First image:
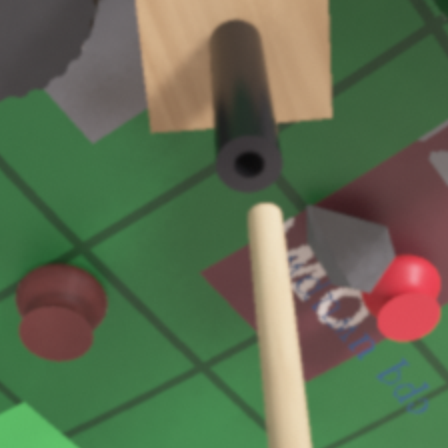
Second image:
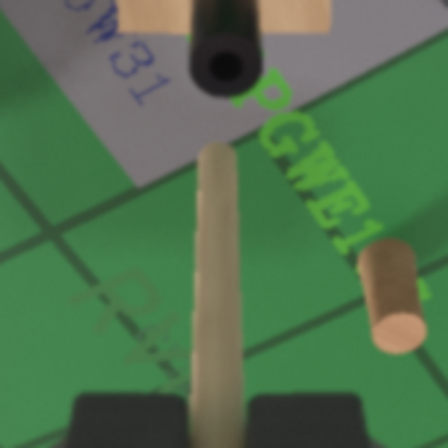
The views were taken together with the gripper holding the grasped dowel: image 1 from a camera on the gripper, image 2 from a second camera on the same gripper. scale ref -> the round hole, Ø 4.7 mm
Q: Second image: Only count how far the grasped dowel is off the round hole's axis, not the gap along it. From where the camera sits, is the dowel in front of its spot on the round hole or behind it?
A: behind
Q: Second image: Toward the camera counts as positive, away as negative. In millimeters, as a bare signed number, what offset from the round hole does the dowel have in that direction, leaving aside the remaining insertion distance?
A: -3
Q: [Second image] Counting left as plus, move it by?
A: -1 mm
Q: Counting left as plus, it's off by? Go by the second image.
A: 1 mm
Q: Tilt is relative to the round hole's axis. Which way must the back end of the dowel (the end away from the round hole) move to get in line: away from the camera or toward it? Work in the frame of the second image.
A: Away from the camera
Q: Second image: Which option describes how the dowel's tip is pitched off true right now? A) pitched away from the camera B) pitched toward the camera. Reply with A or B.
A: A
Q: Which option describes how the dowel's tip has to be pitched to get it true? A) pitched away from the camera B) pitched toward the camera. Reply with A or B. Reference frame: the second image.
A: B
